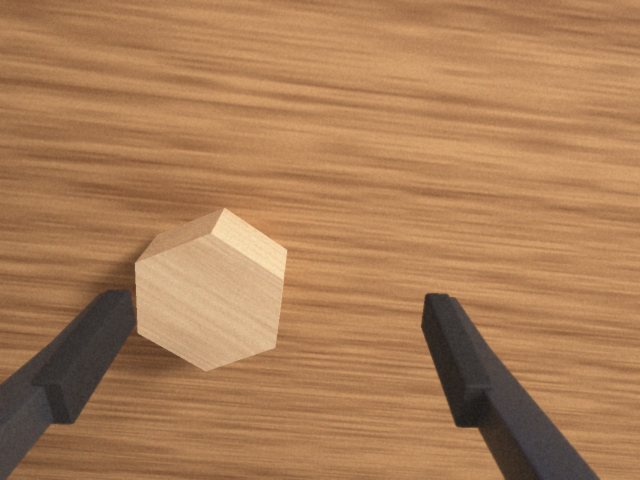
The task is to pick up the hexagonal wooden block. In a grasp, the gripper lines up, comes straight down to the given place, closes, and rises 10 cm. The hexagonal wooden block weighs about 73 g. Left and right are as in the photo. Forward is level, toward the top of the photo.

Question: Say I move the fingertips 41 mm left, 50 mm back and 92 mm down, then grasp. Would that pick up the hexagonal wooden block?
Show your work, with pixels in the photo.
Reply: Open fingertips: [137, 291] and [295, 293]
Their height above the table: 13 mm
Way in: clear.
The fingers overlap it by 19 mm from their tips.
Width at the pads: 67 mm
Once gripped, the pads press on it about 5° from head-on.
Weight: about 73 g
Center of mass: [215, 290], 3 mm horizontally from the middle of where it's gripped
The pads can hold that.
Answer: Yes.

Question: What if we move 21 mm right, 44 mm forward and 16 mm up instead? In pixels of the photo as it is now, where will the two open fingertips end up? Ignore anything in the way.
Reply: [169, 171] and [556, 177]
